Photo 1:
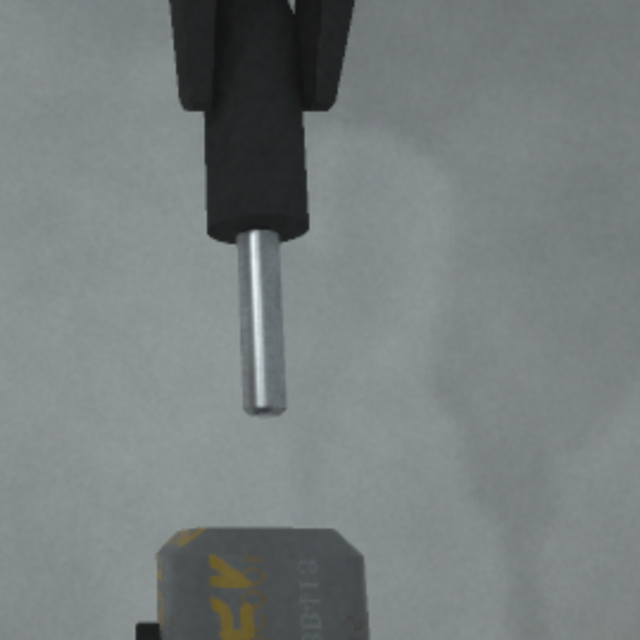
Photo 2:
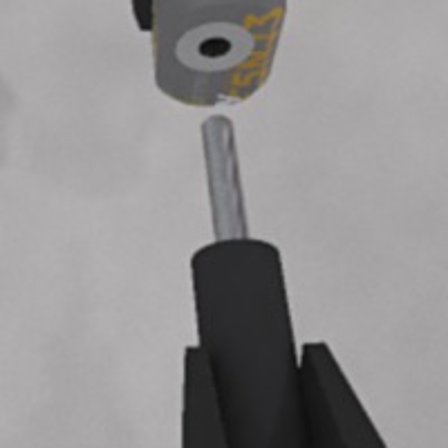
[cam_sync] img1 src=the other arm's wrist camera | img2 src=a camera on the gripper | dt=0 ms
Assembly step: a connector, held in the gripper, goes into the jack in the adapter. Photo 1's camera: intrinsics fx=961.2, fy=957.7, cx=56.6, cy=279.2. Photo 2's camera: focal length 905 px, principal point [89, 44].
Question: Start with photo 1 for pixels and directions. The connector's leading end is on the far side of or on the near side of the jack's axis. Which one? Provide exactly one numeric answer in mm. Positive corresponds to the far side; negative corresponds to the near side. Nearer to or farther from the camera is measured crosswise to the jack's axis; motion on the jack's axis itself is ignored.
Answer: +2
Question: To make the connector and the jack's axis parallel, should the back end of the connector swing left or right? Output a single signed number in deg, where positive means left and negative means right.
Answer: 0
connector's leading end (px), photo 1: [265, 416]
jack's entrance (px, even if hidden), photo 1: [265, 529]
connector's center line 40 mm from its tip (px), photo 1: [249, 28]
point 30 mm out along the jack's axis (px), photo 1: [250, 207]
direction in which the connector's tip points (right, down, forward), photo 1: [-0.02, 0.96, -0.26]
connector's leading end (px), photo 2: [216, 121]
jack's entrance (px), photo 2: [214, 47]
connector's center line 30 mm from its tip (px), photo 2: [250, 369]
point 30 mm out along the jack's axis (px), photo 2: [247, 267]
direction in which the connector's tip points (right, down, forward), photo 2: [-0.02, -0.78, 0.63]
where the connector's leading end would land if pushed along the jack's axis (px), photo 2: [207, 55]
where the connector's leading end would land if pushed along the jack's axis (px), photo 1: [270, 530]
